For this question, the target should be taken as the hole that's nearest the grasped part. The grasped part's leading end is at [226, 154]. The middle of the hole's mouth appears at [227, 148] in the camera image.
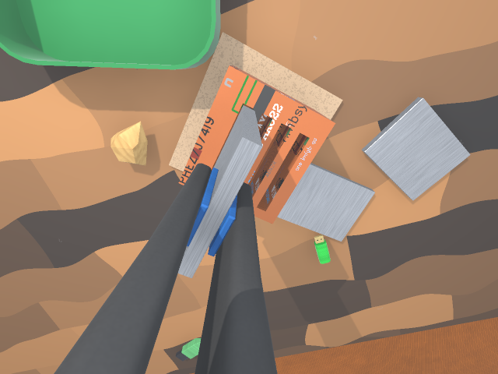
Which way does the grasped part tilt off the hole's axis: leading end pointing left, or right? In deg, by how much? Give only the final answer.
0 degrees
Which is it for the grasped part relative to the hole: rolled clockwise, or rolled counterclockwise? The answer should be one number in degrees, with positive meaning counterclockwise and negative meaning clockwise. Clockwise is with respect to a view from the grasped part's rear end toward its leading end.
0
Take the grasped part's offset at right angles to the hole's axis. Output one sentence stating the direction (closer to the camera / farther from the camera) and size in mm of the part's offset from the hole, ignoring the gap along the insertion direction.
The part is 1.2 mm closer to the camera.
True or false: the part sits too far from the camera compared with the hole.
False
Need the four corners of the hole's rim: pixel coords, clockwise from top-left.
[242, 103], [253, 108], [214, 188], [204, 184]
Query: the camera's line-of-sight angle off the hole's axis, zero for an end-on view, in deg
16
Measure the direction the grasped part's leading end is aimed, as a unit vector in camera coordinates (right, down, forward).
[-0.01, -0.41, 0.91]
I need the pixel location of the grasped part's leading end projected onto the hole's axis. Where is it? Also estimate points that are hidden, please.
[225, 156]
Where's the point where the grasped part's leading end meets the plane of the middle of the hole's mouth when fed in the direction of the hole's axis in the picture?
[228, 146]
